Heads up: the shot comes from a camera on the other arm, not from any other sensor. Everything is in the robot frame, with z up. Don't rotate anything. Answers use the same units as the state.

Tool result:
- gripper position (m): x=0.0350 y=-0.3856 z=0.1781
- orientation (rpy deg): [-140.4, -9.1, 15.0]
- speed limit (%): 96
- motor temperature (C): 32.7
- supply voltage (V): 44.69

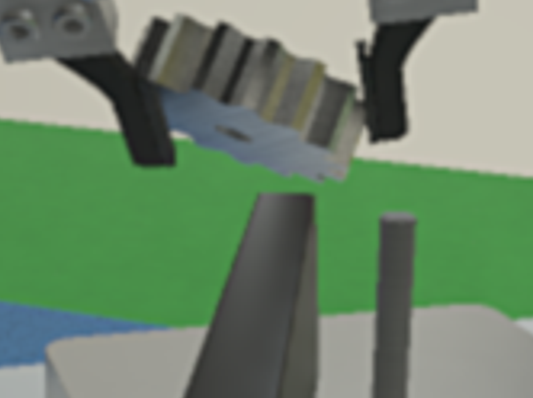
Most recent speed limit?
96%
